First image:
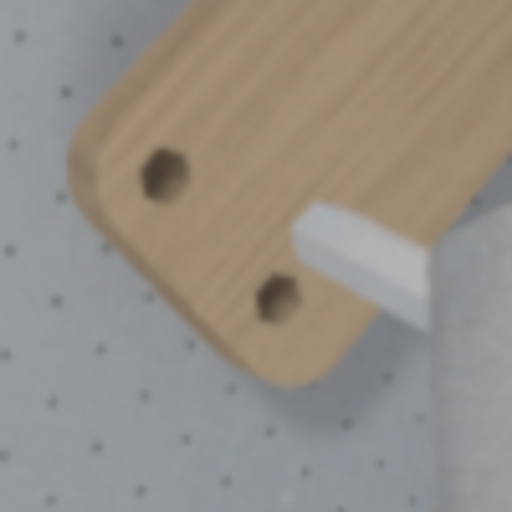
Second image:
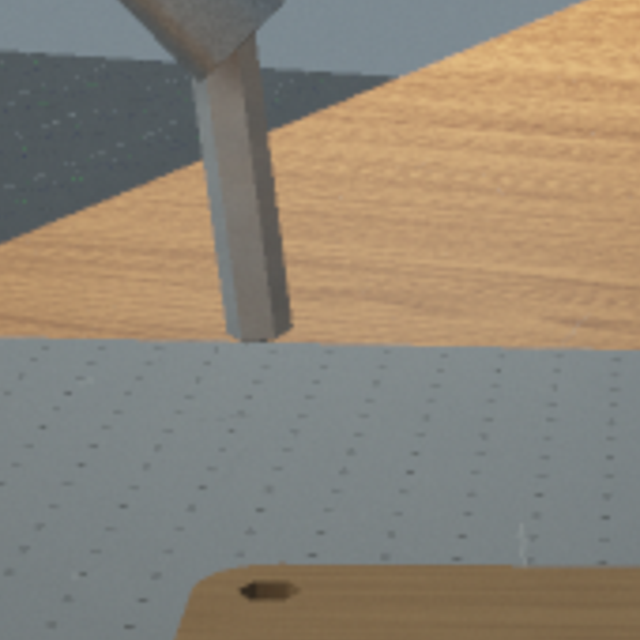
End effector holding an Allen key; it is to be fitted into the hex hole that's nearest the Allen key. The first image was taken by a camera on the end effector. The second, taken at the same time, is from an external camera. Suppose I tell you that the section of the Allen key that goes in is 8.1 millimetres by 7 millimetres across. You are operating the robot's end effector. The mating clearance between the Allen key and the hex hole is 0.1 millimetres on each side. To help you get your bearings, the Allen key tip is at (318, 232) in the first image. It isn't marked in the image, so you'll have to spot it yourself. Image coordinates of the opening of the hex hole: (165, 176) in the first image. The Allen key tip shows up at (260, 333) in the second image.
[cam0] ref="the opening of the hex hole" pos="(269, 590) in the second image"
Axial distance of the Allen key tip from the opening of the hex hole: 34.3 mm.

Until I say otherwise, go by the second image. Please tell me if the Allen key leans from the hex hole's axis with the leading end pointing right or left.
Right
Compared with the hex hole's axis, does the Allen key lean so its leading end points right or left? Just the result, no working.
Right
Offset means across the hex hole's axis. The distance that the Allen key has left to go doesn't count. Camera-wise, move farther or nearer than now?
Farther
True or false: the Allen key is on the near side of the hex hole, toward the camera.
True
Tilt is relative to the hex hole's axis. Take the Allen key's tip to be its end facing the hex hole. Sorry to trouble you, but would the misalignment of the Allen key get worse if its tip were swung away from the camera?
Yes
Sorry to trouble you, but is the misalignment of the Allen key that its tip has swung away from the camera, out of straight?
Yes
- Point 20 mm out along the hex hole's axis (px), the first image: (238, 193)
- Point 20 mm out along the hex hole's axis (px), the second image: (266, 438)
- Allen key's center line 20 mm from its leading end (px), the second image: (239, 175)
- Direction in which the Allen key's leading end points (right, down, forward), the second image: [0.08, 0.92, 0.38]
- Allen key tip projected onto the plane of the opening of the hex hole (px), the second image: (265, 601)
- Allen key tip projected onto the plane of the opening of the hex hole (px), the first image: (182, 196)
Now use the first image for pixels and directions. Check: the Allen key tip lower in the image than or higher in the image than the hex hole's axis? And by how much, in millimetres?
2.1 mm lower
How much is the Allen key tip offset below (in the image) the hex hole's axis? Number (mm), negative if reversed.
2.1
